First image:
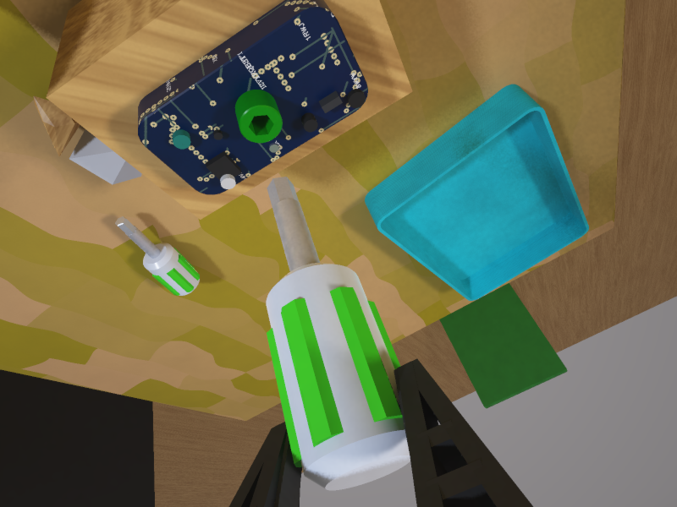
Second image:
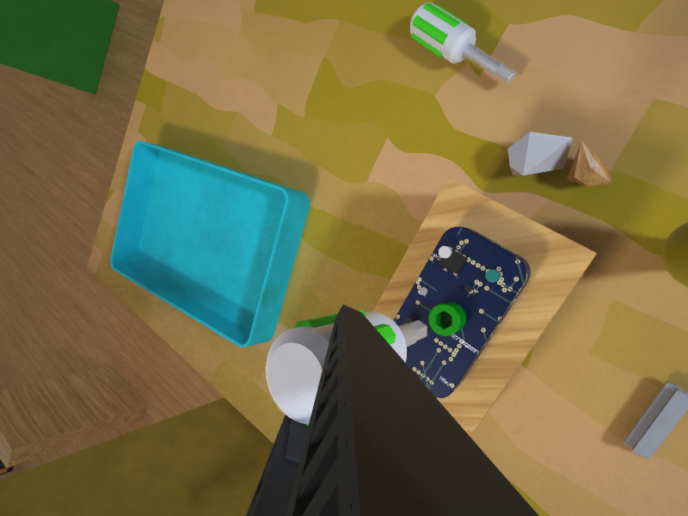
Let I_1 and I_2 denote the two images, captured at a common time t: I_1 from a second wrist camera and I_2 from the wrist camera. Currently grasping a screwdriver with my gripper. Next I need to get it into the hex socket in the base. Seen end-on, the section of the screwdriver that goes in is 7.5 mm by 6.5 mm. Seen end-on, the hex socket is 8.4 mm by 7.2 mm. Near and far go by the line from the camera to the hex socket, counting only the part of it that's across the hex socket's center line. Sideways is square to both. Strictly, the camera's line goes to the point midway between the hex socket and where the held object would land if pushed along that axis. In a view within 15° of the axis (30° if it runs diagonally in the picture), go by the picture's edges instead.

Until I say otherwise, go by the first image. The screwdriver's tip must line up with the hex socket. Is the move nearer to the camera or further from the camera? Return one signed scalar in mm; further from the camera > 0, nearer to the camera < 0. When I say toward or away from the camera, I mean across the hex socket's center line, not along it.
0.1
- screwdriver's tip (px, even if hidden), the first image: [279, 185]
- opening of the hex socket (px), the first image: [261, 125]
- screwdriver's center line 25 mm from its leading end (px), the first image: [300, 250]
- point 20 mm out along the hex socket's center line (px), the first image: [273, 163]
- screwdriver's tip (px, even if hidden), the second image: [419, 329]
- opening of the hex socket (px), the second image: [443, 320]
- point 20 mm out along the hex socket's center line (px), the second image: [428, 326]
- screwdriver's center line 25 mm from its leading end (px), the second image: [391, 340]
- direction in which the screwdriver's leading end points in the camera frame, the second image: [0.51, 0.00, 0.86]
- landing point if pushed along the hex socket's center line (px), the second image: [444, 320]
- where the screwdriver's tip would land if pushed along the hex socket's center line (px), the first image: [261, 125]
